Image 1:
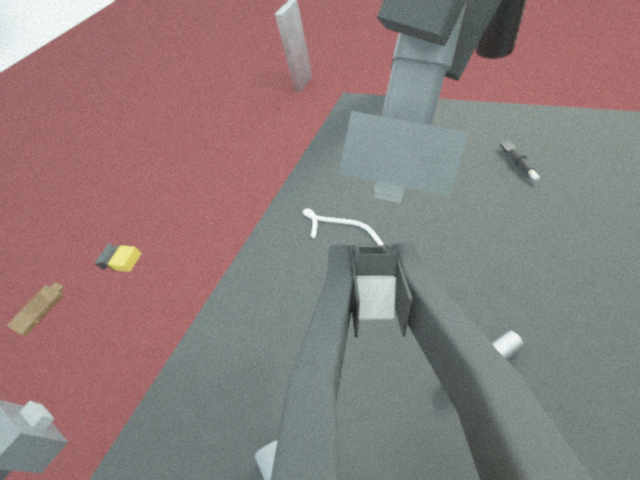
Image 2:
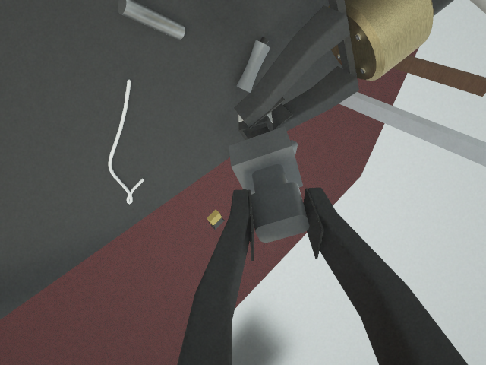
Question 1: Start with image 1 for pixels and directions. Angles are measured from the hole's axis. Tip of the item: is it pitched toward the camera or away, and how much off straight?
Away, 8°

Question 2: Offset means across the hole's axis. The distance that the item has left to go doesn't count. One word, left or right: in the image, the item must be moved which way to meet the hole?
left

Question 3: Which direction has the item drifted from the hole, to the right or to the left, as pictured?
It has drifted to the right.

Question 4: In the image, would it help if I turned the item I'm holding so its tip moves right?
Yes

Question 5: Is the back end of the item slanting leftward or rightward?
It slants rightward.

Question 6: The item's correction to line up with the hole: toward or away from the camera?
Away

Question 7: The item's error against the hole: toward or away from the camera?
Toward

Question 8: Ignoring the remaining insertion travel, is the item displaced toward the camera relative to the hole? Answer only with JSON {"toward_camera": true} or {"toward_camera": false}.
{"toward_camera": true}
